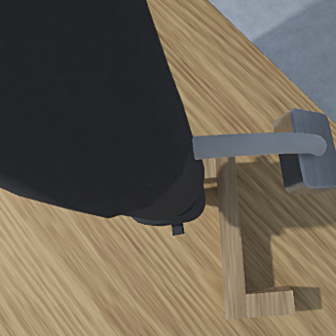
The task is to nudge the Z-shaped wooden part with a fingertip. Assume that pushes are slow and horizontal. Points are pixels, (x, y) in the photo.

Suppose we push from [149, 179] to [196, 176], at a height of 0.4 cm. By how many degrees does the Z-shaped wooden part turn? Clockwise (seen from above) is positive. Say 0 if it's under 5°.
13
